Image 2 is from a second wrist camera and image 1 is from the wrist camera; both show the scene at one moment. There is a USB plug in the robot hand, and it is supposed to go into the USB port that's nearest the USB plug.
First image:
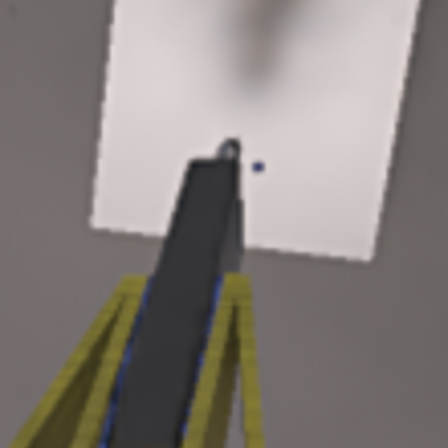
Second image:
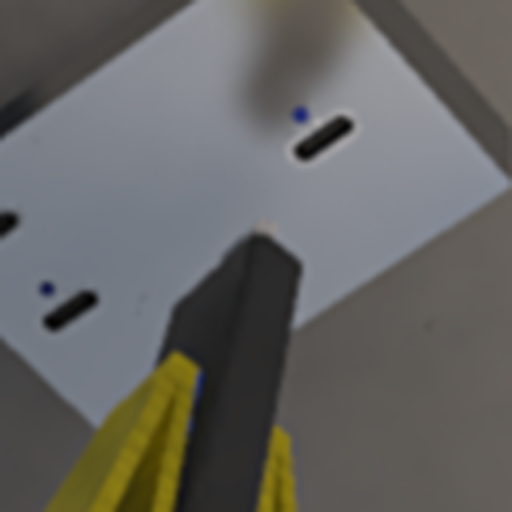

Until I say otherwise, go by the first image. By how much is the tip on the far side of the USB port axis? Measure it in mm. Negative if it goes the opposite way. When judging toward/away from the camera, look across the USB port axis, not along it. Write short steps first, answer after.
The first image: tip at (225, 167), USB port at (230, 162)
The second image: tip at (249, 242), USB port at (323, 138)
Let g be the gap along the axis, d the offset away from the first image's camera, and s the offset to the right in the first image
s ≈ -0.5 mm
In the first image it looks 0.7 mm out along the axis: 0.63 g + 0.78 d = 0.7
In the second image it looks 12.2 mm out along the axis: 0.58 g - 0.56 d - 0.59 s = 12.2
Solving: g = 12.0 mm, d = -8.8 mm
Final answer: -8.8
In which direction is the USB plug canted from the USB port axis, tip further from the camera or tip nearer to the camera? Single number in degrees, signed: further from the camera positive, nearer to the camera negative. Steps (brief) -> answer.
If it were straight, the USB plug would be seen about 39° from end-on
It's seen about 39° from end-on
Its back end leans 39 - 39 = 0°
Final answer: 0
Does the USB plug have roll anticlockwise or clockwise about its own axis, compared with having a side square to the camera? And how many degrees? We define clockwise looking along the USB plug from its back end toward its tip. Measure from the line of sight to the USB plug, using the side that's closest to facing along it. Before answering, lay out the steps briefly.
Across its tip, its midline runs from (216, 167) to (234, 167)
Square to the camera, that would run from (216, 165) to (234, 169)
So it's rolled about 14° anticlockwise
Final answer: Anticlockwise, 14°
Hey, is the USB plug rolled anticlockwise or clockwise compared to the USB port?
Anticlockwise
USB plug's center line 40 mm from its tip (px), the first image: (160, 431)
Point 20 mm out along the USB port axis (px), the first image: (205, 264)
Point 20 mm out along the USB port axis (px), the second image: (301, 251)
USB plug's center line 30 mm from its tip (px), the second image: (193, 463)
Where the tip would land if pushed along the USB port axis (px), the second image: (265, 175)
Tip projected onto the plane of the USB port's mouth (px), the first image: (238, 112)
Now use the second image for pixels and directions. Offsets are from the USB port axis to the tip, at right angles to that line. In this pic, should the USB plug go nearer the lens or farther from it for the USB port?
Nearer
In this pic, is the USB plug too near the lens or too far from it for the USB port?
Too far
